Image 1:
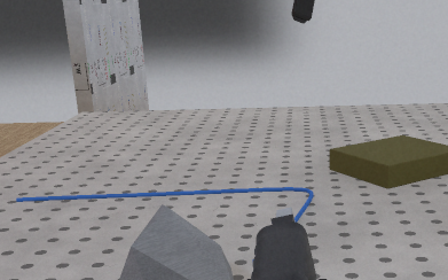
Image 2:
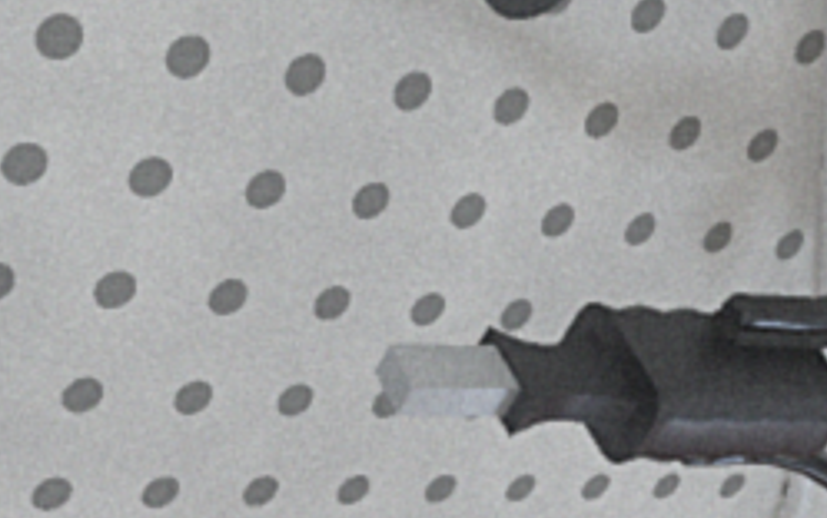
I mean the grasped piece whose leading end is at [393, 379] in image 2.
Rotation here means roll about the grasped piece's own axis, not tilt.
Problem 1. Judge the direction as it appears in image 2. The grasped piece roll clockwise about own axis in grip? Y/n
yes
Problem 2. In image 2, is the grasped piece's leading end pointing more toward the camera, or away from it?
toward
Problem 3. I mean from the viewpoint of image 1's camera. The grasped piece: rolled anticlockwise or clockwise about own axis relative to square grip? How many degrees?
12° anticlockwise
